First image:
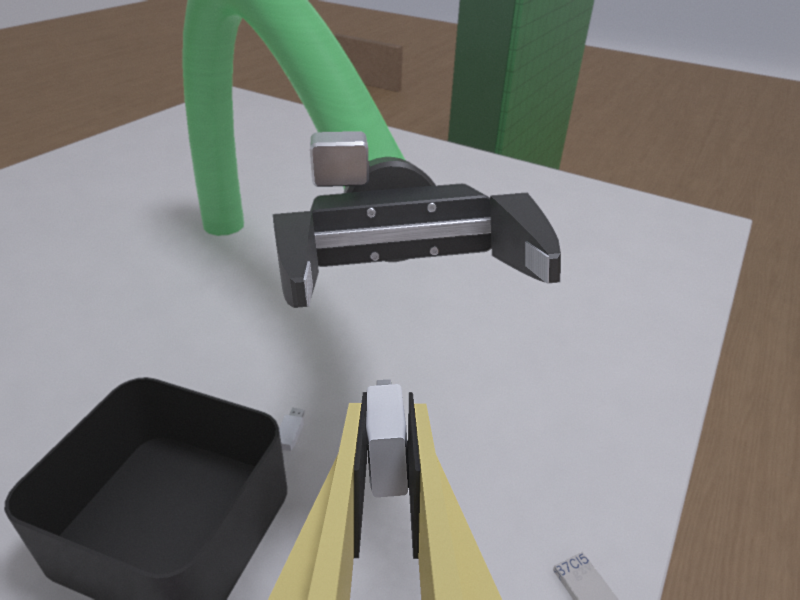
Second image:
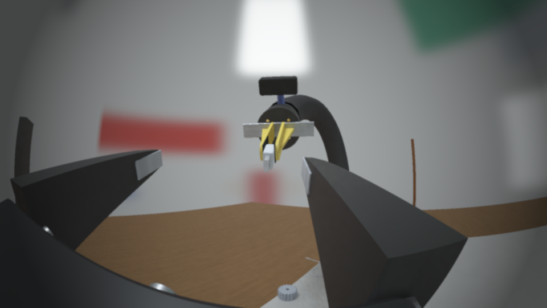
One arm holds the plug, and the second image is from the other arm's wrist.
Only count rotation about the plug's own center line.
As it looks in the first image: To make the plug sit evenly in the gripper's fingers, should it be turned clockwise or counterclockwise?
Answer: clockwise

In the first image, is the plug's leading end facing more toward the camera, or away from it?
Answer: away

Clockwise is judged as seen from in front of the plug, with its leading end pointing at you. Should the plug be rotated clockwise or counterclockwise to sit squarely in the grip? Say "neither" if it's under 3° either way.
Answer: counterclockwise
